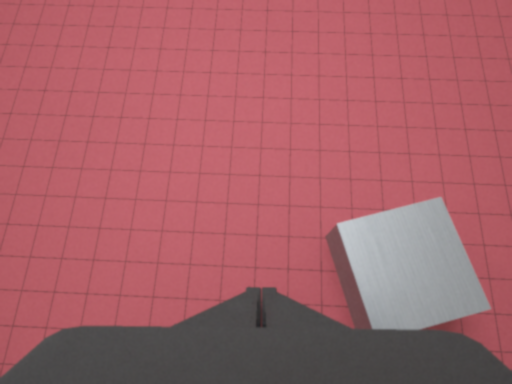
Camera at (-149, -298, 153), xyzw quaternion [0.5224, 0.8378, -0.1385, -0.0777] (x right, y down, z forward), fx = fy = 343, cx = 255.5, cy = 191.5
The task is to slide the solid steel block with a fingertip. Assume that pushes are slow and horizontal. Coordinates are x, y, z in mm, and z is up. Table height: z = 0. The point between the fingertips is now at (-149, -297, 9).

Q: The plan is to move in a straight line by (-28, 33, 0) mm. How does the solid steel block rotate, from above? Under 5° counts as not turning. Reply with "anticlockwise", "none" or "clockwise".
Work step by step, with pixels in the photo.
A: The push goes from (261, 305) to (364, 277).
In the photo, it goes mostly right.
The center of mass is at (397, 268).
The push's line passes through the center of mass.
Pushing right, through the center of mass, slides it with almost no turn.
Answer: none
